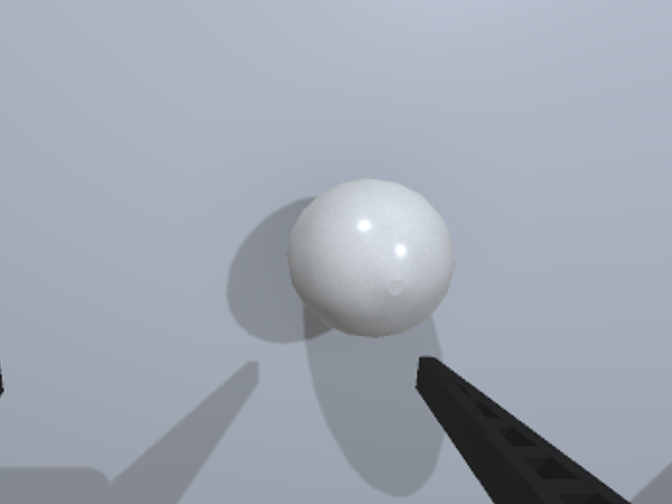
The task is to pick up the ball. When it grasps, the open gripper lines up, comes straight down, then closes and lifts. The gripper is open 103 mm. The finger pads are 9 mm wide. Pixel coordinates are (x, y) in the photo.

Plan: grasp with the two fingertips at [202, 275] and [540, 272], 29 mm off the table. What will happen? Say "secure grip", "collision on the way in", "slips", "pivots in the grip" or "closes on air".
secure grip
